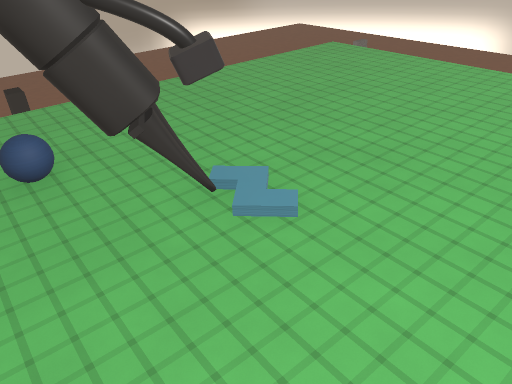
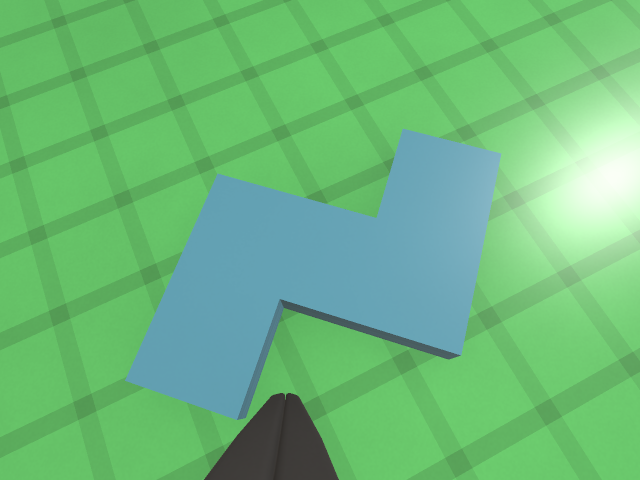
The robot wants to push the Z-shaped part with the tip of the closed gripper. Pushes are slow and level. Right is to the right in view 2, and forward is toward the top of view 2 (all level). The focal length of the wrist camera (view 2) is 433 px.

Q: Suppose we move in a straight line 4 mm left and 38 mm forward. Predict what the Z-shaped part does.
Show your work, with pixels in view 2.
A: The push goes from (285, 401) to (275, 250).
In view 2, it goes mostly up.
The center of mass is at (329, 263).
The push's line passes left of the center of mass.
Pushing up, left of the center of mass, turns it clockwise.
Answer: It slides, and turns clockwise by about 20° (seen from above).

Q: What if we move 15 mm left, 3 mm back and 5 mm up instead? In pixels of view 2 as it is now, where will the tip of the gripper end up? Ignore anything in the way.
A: (218, 415)

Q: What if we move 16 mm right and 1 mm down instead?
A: (351, 401)

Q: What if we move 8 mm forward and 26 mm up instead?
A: (274, 359)
